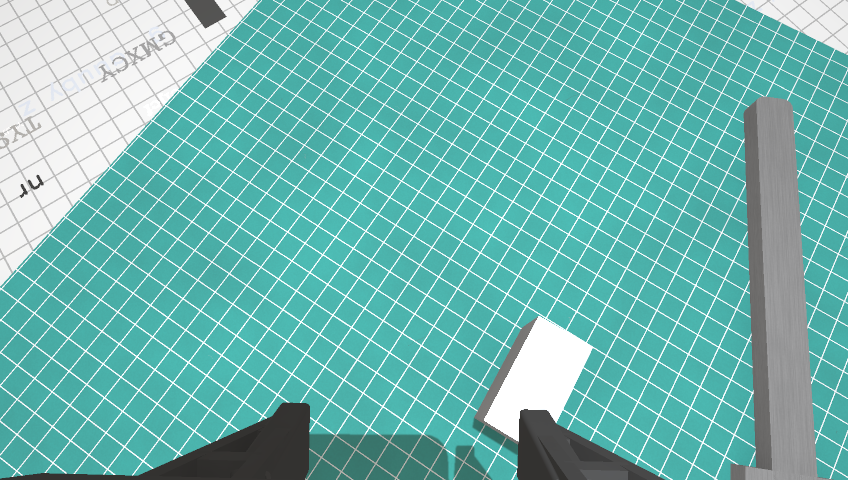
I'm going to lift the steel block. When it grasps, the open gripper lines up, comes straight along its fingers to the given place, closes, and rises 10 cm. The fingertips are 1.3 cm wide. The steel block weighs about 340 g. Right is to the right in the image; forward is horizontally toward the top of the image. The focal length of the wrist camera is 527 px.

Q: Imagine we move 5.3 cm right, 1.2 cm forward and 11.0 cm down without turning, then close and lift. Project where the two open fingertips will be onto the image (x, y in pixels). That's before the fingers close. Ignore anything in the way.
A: (485, 389) and (592, 392)

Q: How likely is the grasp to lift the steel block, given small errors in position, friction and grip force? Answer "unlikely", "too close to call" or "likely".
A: unlikely

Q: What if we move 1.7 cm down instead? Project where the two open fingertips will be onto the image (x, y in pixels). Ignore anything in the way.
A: (322, 433) and (505, 438)

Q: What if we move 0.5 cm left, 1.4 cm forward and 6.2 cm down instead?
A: (331, 381) and (466, 384)
